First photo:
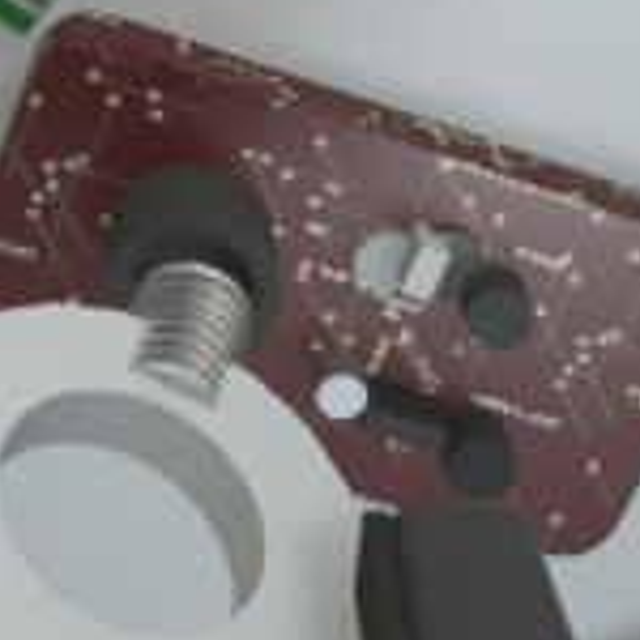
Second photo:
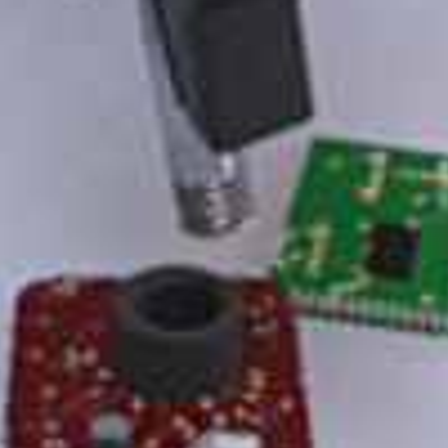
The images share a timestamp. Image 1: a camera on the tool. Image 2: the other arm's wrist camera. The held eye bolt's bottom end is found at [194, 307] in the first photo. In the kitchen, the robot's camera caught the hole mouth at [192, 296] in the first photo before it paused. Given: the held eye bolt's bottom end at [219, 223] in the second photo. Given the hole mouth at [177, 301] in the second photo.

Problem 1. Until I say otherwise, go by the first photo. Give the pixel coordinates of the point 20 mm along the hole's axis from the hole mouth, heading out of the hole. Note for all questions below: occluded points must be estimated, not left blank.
[198, 432]
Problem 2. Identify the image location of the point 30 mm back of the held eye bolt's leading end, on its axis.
[98, 589]
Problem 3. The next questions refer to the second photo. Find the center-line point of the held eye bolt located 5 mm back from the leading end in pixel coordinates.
[212, 186]
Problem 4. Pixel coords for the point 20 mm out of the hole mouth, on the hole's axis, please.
[181, 165]
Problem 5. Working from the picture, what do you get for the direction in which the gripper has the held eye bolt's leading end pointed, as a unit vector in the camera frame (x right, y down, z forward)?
[0.18, 0.90, 0.40]
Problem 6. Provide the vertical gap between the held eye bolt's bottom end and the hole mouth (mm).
10 mm
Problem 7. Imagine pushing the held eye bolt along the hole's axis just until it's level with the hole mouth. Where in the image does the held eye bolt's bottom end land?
[216, 292]
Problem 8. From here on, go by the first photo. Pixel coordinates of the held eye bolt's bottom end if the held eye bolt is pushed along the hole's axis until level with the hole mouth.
[191, 243]
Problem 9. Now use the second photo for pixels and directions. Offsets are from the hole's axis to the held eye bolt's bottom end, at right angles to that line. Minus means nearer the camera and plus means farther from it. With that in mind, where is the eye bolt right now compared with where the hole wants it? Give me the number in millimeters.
+2 mm
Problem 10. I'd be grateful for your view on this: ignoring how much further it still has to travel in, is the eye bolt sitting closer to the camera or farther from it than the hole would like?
farther
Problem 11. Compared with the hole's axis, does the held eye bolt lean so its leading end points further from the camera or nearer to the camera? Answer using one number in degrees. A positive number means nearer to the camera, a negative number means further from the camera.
10.1
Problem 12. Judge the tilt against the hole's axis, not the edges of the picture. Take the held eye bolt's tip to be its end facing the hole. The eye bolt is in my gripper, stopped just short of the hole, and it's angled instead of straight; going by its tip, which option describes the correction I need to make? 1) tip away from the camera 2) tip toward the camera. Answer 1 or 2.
1
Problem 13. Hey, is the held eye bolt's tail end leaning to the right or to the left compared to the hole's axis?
Left
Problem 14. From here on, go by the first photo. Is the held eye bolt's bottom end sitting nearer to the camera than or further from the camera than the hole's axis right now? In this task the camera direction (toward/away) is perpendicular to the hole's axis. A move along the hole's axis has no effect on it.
Nearer
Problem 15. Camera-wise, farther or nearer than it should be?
Nearer
